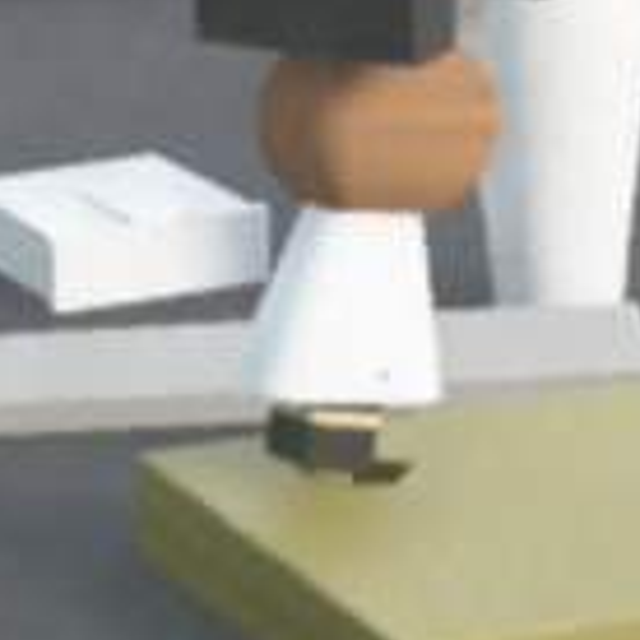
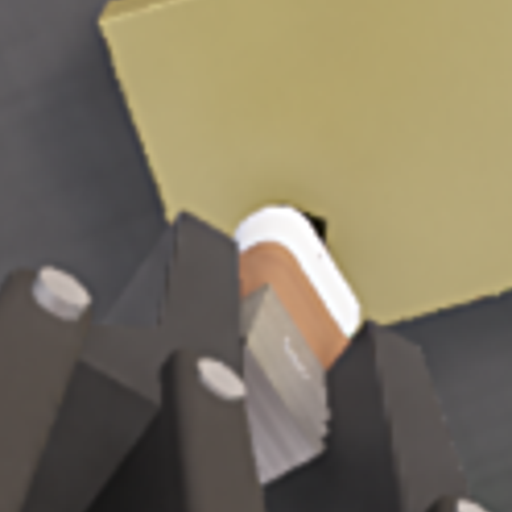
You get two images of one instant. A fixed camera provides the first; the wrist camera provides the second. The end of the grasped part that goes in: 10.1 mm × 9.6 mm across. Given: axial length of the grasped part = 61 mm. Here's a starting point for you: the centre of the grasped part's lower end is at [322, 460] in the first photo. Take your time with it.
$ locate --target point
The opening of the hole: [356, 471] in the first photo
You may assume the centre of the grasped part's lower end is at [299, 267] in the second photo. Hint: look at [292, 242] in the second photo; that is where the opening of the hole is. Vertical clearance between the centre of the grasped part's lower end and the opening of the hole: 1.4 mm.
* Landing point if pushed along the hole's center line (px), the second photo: [299, 263]
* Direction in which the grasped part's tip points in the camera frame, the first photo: [-0.10, 0.96, 0.27]
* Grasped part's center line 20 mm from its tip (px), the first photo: [356, 244]
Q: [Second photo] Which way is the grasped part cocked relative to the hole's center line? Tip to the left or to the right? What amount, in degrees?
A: Right, 4 deg
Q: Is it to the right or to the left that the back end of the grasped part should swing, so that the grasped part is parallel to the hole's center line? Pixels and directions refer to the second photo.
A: Right
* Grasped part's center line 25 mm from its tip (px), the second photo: [282, 319]
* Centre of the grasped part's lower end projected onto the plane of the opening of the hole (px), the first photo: [322, 476]
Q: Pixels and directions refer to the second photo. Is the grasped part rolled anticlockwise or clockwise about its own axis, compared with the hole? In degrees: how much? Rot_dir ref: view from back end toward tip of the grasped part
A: Anticlockwise, 15 deg
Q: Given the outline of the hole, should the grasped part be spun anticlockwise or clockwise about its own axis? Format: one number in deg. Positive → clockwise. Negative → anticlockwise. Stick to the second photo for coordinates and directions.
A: 15
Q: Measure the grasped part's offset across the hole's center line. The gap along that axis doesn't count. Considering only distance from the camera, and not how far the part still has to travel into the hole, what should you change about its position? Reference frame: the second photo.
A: Move it closer to the camera
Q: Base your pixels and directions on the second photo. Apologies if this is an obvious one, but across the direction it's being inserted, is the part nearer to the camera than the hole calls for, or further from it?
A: further
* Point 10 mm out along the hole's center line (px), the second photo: [290, 273]
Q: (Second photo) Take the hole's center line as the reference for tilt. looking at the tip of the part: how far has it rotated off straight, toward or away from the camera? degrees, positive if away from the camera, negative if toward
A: +10°
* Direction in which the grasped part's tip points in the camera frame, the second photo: [0.11, -0.03, 0.99]
